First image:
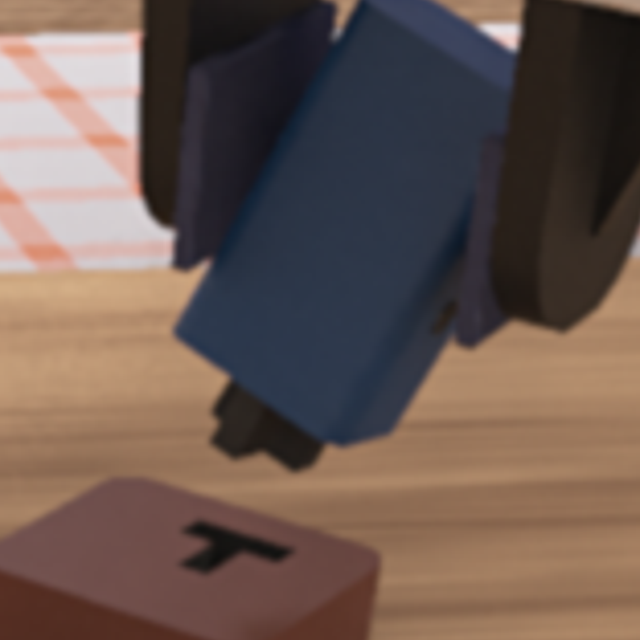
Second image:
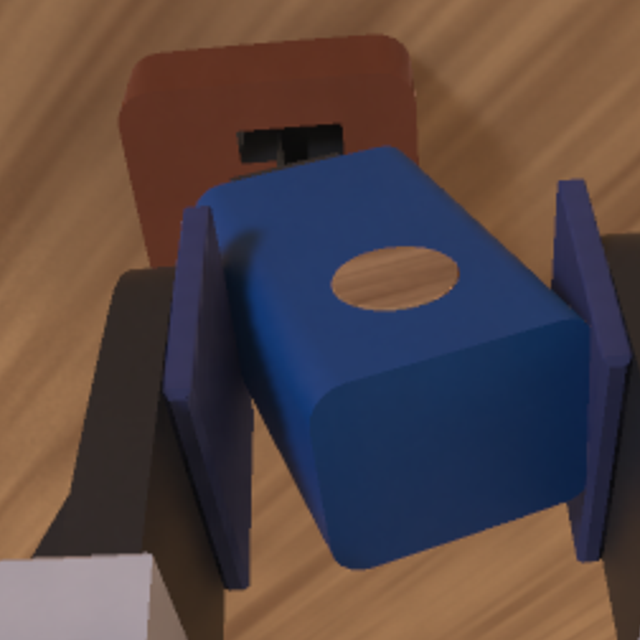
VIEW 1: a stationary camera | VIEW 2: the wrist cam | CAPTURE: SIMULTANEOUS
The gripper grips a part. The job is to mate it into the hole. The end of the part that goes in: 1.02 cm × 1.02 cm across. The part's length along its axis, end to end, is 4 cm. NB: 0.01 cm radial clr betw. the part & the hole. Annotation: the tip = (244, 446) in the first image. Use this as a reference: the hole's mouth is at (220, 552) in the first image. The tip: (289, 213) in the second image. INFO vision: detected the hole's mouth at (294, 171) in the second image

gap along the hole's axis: 9.9 mm
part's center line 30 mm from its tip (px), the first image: (416, 154)
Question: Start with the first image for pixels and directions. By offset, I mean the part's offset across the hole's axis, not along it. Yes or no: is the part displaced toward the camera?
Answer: No
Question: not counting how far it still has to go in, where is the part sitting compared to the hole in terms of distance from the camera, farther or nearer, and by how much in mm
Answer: farther, 1.8 mm
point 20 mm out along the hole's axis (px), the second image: (289, 301)
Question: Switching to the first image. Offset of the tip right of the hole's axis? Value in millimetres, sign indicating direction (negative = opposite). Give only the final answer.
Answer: 0.9
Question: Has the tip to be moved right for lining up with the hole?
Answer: no
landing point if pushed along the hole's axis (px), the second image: (292, 154)
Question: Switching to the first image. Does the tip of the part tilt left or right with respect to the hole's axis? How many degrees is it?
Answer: left, 22 deg
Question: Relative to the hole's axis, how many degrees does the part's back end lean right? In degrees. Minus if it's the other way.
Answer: 22
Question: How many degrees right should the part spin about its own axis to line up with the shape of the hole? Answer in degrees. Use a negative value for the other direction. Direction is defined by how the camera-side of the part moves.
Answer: 0
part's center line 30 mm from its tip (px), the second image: (407, 372)
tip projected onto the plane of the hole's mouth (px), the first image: (231, 545)
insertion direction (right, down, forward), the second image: [-0.10, -0.67, 0.73]
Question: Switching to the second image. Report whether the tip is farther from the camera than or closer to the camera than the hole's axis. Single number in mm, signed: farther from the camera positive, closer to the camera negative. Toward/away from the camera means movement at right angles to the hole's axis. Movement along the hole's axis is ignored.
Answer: -2.0
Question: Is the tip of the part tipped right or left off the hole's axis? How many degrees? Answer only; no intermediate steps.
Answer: left, 17 deg
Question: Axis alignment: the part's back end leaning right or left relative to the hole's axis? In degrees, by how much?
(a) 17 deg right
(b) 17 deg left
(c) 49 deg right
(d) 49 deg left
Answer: a
